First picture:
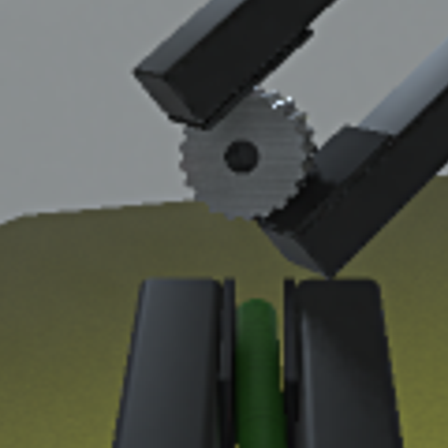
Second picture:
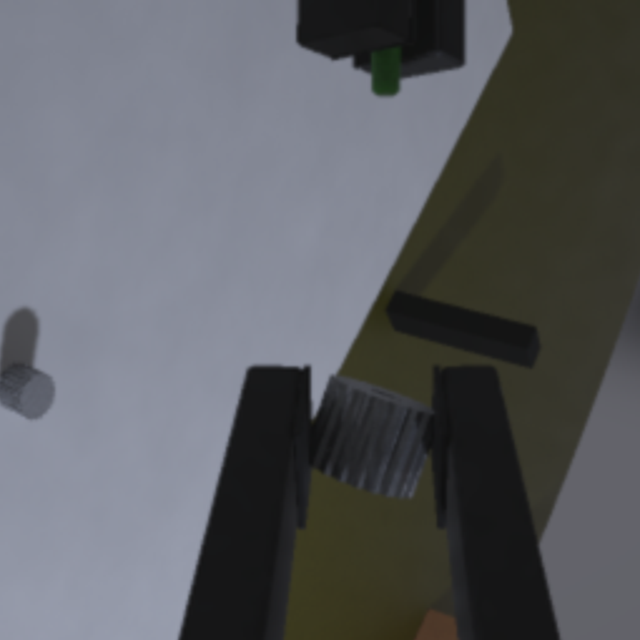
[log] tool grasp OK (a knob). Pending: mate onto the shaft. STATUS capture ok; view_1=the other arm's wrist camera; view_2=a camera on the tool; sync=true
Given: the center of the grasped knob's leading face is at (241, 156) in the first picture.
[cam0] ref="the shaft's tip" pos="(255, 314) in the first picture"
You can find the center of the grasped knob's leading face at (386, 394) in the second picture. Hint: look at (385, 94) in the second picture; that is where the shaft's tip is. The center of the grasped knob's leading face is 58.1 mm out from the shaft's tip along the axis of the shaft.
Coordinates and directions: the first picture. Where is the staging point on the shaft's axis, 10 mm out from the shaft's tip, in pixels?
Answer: (254, 280)
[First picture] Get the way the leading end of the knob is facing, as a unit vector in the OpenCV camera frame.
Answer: [-0.14, 0.02, -0.99]
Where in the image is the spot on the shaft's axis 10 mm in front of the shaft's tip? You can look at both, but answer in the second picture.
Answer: (385, 144)
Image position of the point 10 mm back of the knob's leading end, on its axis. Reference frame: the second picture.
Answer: (368, 443)
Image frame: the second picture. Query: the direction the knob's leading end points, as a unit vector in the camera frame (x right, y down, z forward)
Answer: [0.34, -0.94, 0.09]
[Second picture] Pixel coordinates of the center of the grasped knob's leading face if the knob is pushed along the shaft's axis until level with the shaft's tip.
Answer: (386, 96)
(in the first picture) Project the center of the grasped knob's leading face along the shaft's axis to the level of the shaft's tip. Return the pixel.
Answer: (247, 319)
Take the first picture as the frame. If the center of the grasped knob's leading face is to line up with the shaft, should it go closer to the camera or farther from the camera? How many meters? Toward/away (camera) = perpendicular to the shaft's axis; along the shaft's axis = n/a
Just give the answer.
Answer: 0.0007 m closer
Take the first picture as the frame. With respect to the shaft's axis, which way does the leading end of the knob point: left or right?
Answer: left
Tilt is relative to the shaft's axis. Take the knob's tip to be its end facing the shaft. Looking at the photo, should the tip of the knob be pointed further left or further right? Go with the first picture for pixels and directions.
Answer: It should be pointed further right.
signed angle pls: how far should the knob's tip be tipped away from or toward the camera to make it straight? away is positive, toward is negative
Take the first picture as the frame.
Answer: +17°
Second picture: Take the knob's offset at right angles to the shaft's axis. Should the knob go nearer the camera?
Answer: Yes
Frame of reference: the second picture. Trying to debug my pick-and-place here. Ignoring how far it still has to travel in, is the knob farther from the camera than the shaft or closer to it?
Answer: Farther
